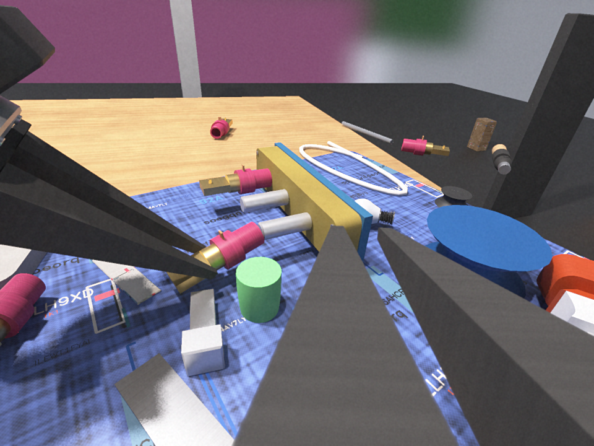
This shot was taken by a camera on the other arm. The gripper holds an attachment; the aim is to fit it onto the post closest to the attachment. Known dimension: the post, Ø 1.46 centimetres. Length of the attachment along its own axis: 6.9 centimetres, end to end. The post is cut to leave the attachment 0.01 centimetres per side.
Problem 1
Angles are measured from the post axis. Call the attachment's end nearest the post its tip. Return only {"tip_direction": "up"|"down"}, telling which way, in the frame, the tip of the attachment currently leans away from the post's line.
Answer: {"tip_direction": "up"}
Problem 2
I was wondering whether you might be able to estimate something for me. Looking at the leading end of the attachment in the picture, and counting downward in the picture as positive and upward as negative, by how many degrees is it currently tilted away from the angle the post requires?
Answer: -16°
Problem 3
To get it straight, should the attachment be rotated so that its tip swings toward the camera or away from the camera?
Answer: Toward the camera
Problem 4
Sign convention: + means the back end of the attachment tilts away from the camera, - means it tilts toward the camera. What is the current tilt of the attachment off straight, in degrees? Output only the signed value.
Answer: -4
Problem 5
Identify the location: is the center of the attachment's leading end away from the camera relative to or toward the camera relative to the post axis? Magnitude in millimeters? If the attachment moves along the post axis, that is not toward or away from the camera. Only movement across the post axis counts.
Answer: Unclear from this view: somewhere between 12 mm toward and 0 mm. A closer look or another angle would help.
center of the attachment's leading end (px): (257, 232)
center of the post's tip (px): (259, 231)
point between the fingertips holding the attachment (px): (210, 262)
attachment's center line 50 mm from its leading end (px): (197, 266)
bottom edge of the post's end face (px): (261, 239)
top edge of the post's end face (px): (258, 224)
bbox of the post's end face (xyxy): [257, 224, 262, 239]
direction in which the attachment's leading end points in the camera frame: [0.77, -0.46, 0.45]
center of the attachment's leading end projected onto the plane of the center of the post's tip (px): (260, 231)
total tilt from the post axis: 17°
